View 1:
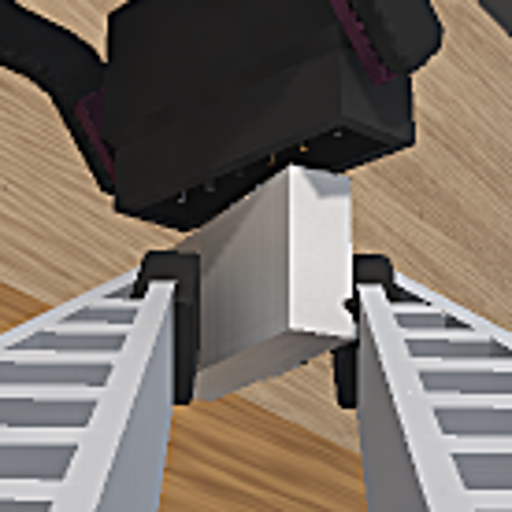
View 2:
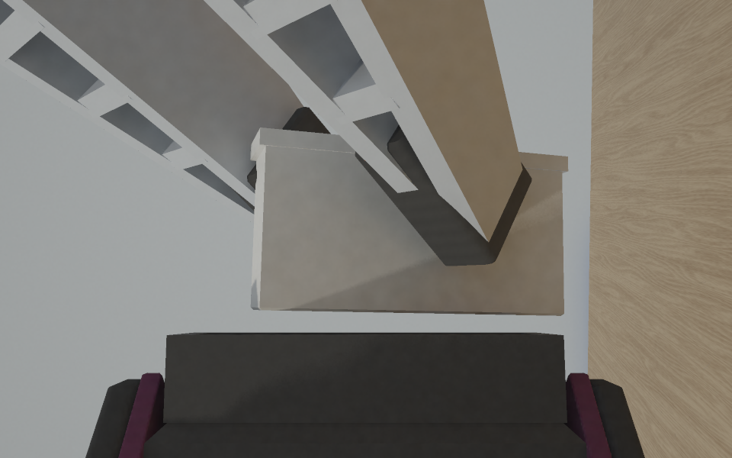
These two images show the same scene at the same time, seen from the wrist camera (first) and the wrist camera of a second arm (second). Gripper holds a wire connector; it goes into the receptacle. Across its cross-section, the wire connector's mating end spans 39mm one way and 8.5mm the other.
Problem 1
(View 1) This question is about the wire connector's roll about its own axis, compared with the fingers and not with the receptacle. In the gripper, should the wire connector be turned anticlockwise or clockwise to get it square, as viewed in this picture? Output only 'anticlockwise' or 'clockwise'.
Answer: anticlockwise

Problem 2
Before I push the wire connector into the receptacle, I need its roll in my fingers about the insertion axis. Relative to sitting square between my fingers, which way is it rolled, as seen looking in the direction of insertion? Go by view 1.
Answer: Clockwise

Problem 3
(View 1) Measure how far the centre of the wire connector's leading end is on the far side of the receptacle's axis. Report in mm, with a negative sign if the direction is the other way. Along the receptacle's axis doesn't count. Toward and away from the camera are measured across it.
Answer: +7.0

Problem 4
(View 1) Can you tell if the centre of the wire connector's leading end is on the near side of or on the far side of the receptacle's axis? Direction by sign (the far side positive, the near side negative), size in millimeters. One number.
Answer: +7.0

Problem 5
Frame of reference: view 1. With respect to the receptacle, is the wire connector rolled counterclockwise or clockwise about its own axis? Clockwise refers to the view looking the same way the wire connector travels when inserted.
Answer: counterclockwise

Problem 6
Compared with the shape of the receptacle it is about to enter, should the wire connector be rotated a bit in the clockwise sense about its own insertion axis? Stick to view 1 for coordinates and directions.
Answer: Yes

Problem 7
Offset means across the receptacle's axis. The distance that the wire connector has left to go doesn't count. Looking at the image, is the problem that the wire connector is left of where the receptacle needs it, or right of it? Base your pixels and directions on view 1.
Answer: It's left of it.

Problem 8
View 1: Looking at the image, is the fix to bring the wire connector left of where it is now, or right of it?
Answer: The fix is to bring it right.

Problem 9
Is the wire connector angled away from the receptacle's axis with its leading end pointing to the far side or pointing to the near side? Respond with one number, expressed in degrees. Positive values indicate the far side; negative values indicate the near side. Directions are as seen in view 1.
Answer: 0

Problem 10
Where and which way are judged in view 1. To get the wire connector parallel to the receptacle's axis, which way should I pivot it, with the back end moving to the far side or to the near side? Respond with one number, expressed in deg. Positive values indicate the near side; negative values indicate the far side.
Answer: 0
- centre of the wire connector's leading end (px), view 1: [249, 216]
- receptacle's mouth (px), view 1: [255, 180]
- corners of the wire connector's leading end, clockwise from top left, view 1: [164, 251], [289, 162], [350, 175], [216, 260]
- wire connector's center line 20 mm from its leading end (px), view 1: [246, 362]
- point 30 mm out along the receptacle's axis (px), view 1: [256, 408]
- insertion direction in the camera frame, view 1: [0.00, -0.91, 0.41]
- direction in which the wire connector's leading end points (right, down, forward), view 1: [0.02, -0.92, 0.40]
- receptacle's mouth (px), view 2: [365, 333]
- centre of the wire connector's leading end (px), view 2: [409, 312]
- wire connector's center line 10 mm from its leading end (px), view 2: [410, 234]
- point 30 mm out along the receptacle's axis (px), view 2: [365, 91]
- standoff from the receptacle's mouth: 2.5 mm
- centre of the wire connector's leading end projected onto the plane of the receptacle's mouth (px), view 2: [410, 332]
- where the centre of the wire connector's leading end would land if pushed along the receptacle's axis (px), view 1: [249, 199]
